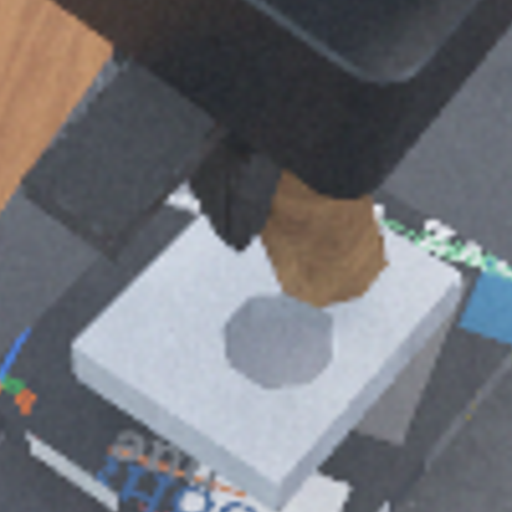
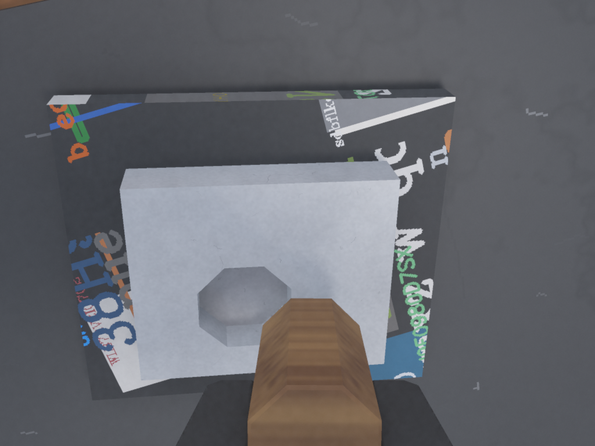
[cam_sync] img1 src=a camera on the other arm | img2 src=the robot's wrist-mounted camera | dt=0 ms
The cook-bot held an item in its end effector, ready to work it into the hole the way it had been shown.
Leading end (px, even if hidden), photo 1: (332, 261)
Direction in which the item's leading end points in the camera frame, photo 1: [0.20, 0.58, 0.79]
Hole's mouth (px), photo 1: (280, 339)
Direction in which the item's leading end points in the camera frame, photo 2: [0.01, -0.22, 0.98]
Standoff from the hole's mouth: 11.1 mm
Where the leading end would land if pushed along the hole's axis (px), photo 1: (330, 298)
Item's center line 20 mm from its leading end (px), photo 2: (312, 391)
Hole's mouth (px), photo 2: (245, 307)
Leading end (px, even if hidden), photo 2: (310, 343)
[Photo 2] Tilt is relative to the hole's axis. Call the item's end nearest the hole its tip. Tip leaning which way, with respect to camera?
Away from the camera.
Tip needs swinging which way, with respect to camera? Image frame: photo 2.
Toward the camera.
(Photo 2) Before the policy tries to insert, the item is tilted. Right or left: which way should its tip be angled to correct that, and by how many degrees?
Left, 6 degrees
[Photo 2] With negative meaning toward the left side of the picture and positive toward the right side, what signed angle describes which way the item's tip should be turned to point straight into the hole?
-6°
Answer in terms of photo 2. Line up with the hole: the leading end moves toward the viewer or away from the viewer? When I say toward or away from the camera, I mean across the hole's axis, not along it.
Toward
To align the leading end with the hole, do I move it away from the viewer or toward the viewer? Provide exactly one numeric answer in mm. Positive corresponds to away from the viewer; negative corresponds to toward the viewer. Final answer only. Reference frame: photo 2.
-3.4
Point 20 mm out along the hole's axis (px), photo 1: (282, 273)
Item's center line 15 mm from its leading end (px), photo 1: (312, 208)
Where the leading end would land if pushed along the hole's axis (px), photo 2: (303, 311)
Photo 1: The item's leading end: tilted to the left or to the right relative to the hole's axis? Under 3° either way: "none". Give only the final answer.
Right
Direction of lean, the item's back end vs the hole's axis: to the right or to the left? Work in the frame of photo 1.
Left
